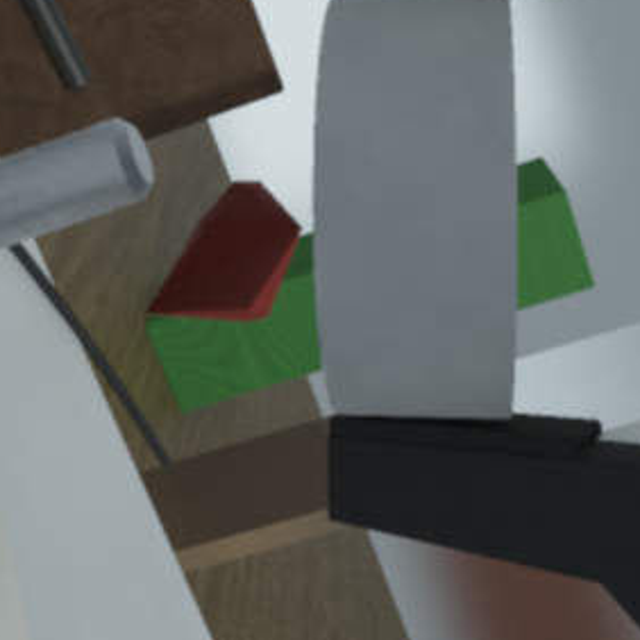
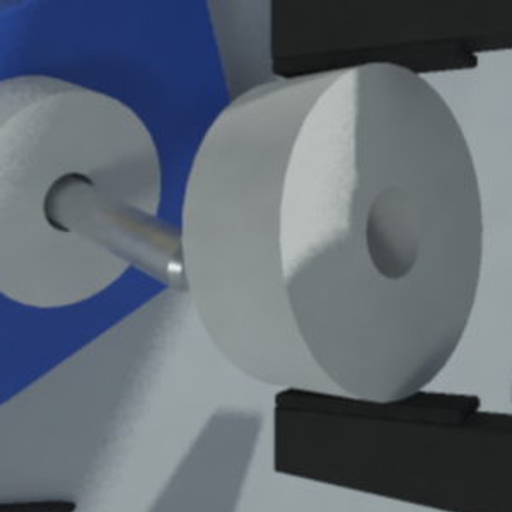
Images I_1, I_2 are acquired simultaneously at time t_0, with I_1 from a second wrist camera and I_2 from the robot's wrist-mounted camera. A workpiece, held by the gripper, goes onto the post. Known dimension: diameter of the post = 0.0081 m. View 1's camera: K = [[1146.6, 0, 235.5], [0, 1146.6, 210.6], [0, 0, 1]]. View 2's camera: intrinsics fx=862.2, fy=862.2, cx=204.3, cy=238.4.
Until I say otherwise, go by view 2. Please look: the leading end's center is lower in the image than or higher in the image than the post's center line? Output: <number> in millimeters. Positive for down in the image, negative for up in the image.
-9.7
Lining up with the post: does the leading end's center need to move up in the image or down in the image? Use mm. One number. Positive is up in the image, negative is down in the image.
-9.7
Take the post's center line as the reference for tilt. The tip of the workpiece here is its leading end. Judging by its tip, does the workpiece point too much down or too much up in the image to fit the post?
down
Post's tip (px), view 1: (141, 154)
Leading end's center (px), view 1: (338, 204)
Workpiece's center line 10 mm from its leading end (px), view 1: (451, 203)
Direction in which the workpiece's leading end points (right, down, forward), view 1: [-0.98, 0.01, 0.19]
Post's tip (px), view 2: (196, 268)
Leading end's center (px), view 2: (294, 233)
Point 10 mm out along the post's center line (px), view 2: (243, 293)
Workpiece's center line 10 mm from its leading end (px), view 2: (359, 233)
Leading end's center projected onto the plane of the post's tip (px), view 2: (211, 198)
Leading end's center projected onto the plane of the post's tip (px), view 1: (174, 258)
